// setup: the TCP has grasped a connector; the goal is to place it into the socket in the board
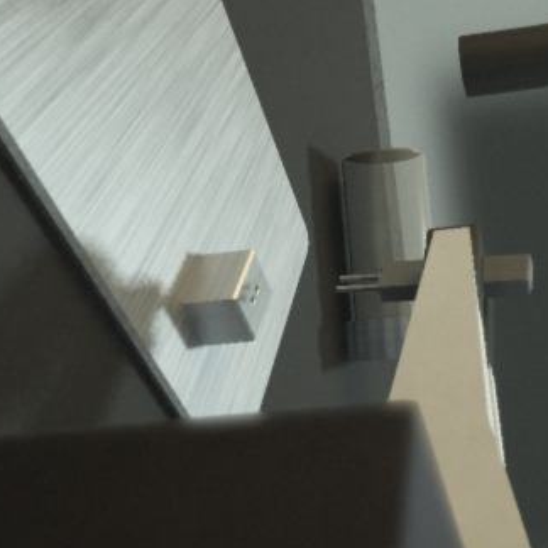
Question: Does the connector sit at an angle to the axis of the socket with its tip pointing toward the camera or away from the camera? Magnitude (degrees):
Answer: Away, 6°
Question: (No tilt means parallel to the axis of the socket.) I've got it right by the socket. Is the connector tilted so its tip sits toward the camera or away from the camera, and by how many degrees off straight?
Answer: Tip away from the camera, 6°
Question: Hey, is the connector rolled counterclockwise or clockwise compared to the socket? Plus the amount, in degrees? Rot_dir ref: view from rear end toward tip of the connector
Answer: Can't tell exactly from this view: probably between 16° clockwise and 24° counterclockwise. I'd look again from closer, or from another side.
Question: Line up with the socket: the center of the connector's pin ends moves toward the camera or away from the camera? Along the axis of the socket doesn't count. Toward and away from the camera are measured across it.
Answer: Toward
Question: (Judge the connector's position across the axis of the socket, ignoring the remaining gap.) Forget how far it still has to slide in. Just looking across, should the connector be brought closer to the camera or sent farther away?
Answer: closer
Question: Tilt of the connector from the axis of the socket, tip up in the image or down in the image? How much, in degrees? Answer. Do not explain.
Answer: Up, 3°
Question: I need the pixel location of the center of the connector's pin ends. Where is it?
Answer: [338, 284]
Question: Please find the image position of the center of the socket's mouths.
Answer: [255, 294]
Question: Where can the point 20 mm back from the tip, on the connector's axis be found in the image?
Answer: [454, 278]
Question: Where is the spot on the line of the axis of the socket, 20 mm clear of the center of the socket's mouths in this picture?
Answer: [375, 282]
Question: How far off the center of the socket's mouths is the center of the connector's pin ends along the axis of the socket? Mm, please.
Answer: 12 mm
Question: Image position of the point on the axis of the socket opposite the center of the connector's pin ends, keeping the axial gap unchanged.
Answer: [328, 287]
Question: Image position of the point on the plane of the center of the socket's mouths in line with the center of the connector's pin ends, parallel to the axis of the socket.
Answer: [268, 291]
